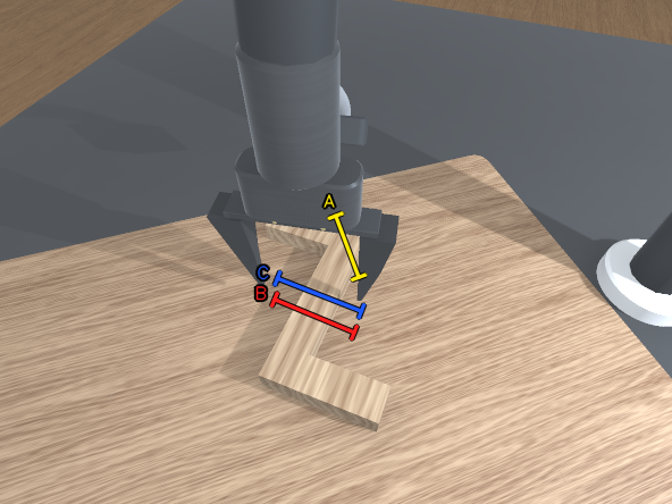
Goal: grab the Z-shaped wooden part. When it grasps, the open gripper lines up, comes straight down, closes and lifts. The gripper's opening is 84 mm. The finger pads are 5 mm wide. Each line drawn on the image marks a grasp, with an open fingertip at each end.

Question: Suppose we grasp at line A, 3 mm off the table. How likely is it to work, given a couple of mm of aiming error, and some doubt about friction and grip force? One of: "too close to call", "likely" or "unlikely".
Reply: unlikely
